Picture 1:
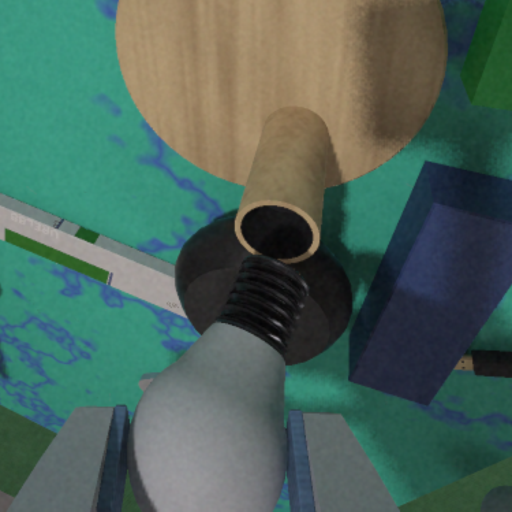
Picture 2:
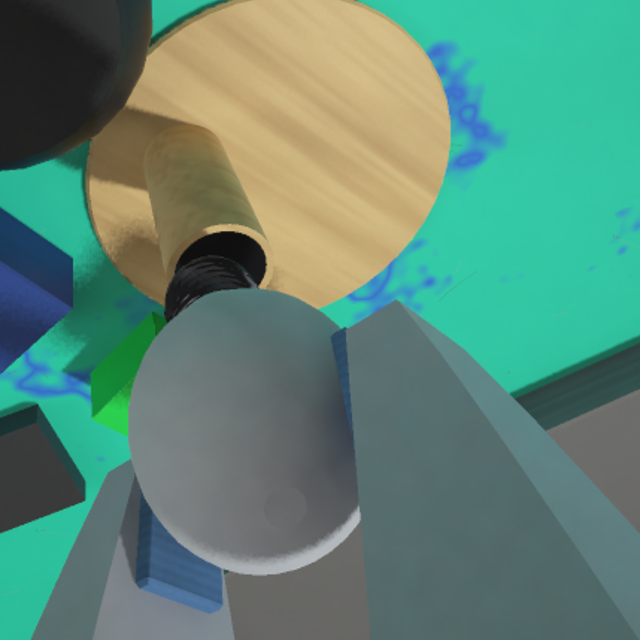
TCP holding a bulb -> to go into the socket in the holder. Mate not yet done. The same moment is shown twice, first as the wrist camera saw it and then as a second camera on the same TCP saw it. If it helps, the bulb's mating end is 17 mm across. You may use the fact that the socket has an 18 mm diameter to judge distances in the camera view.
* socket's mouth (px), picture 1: [276, 233]
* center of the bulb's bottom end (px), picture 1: [276, 274]
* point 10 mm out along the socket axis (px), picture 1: [269, 265]
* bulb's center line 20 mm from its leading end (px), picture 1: [241, 359]
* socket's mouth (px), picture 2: [221, 270]
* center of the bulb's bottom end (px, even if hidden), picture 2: [211, 300]
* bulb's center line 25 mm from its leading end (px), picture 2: [237, 372]
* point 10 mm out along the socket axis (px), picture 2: [233, 306]
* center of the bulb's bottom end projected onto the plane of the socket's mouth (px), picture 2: [201, 267]
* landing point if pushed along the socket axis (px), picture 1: [281, 244]

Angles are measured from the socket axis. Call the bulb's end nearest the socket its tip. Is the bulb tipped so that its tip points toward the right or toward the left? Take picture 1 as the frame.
Its tip points toward the right.

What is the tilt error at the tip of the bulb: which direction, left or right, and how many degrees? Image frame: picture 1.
Right, 11°

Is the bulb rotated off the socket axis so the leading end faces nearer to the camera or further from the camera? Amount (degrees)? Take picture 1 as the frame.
15° nearer

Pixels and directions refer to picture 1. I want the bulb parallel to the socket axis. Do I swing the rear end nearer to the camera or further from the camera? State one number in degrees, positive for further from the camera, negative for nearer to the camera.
-15

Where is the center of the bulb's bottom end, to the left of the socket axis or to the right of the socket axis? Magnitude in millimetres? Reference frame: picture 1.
1.8 mm right

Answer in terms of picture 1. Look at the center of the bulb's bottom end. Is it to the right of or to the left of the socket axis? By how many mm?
1.8 mm right

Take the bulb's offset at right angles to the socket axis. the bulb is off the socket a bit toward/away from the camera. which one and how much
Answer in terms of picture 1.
away, 3.6 mm

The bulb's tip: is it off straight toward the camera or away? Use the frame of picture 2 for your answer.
Away, by 19°.

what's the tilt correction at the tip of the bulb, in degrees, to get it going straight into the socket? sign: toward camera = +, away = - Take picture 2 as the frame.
+19°

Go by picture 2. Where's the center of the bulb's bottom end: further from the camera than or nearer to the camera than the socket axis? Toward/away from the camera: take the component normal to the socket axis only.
nearer

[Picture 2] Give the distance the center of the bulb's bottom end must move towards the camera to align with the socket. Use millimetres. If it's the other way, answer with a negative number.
-2.2

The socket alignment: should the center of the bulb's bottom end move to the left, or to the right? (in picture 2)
right

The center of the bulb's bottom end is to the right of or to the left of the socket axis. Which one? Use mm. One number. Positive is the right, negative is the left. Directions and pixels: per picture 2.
-3.4
